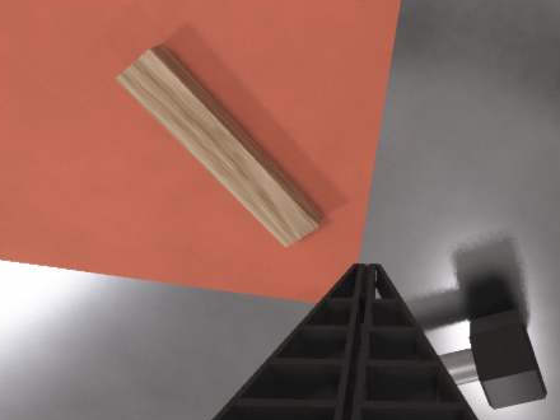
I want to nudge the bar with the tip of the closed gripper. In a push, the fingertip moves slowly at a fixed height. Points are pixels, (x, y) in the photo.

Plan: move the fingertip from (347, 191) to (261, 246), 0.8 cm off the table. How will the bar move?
It slides, and turns clockwise by about 30° (seen from above).
